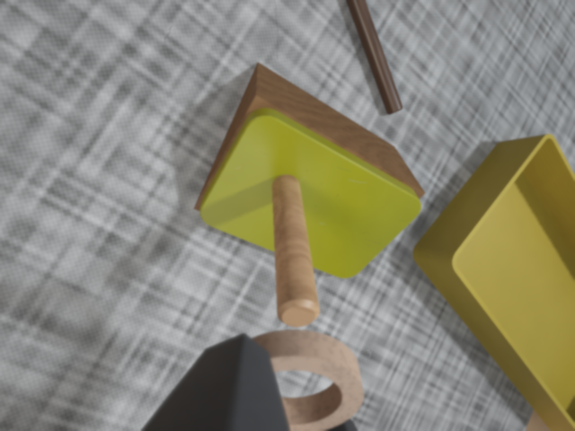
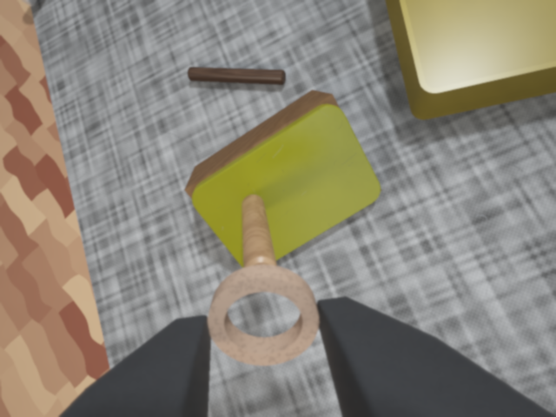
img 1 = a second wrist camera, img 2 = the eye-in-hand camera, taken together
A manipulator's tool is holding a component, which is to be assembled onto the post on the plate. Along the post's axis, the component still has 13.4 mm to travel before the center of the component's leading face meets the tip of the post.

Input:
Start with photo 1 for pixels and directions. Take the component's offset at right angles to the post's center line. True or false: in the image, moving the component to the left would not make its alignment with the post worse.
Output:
False
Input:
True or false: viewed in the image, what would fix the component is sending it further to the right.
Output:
True
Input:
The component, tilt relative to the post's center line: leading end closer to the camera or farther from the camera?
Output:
farther
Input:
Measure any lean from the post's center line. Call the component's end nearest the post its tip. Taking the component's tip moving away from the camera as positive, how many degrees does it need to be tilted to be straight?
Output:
-5°
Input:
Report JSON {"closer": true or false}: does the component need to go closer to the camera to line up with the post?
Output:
{"closer": true}
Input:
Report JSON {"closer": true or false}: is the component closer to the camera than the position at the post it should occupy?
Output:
{"closer": false}
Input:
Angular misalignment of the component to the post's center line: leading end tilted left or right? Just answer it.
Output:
right
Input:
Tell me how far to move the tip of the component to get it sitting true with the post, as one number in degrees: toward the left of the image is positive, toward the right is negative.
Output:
3°
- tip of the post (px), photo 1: x=298, y=317
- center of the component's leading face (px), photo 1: x=291, y=371
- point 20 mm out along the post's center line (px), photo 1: x=306, y=399
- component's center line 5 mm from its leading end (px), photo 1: x=292, y=394
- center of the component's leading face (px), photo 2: x=264, y=308
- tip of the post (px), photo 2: x=261, y=273
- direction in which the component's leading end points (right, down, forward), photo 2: [-0.02, -0.38, 0.92]
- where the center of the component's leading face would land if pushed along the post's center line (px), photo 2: x=260, y=281
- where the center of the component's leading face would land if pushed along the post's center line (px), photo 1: x=288, y=320
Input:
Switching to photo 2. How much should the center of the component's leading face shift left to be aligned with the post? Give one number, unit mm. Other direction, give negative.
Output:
-0.4
